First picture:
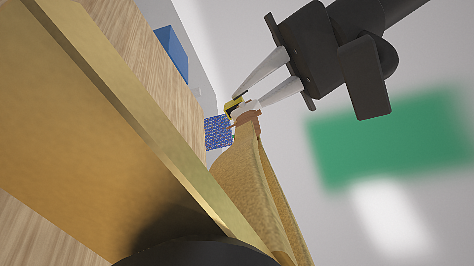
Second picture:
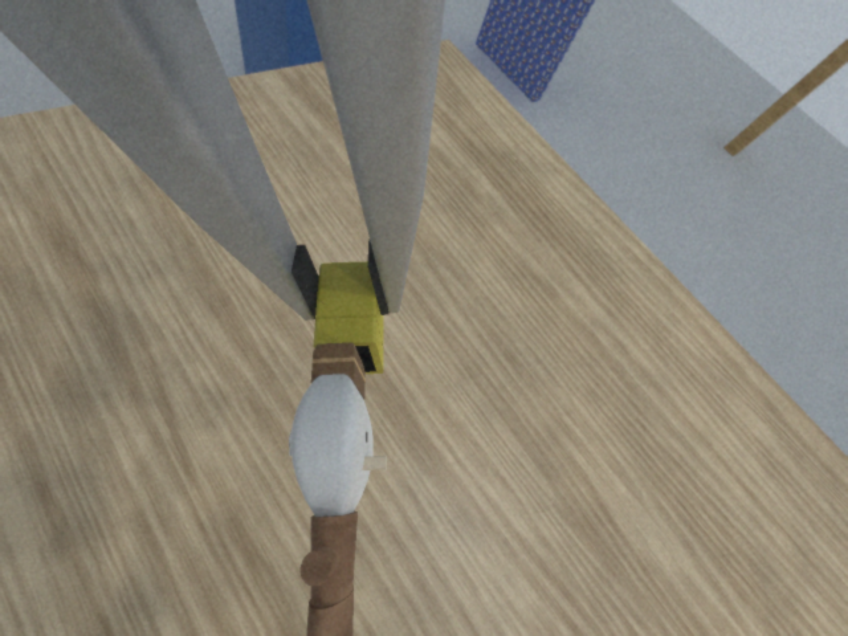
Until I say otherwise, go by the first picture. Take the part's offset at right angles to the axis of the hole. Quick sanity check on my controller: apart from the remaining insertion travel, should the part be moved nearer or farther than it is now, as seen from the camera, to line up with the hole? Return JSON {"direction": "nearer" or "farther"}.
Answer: {"direction": "farther"}
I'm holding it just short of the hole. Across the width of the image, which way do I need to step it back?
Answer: To the left.
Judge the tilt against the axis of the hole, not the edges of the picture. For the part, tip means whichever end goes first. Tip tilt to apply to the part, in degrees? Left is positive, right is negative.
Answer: +2°
